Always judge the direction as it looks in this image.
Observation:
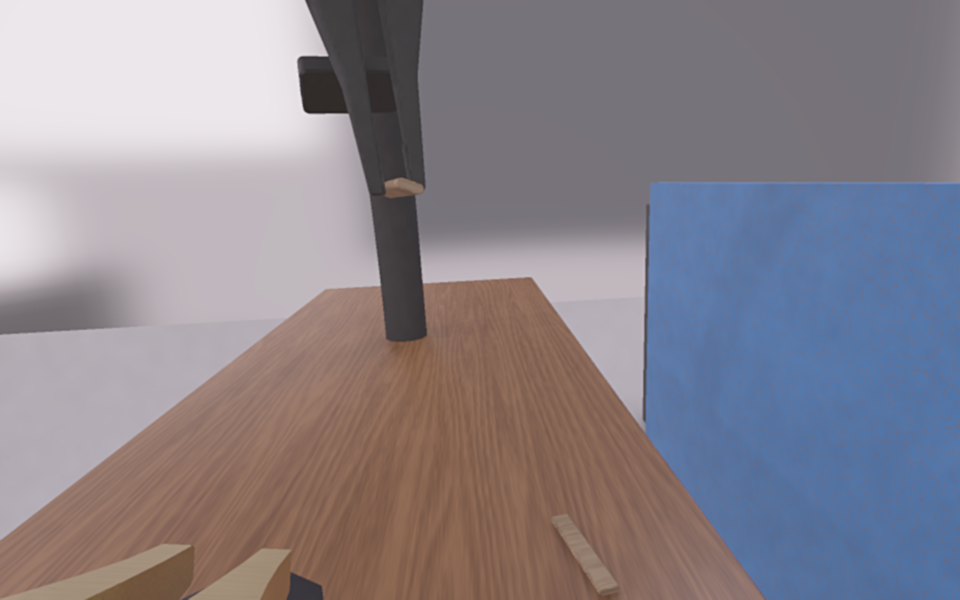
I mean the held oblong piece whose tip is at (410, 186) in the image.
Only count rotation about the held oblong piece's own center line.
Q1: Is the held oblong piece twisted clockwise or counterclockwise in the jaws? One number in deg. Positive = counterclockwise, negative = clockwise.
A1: -21

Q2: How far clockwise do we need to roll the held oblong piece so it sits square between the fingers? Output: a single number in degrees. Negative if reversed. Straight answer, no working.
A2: -21
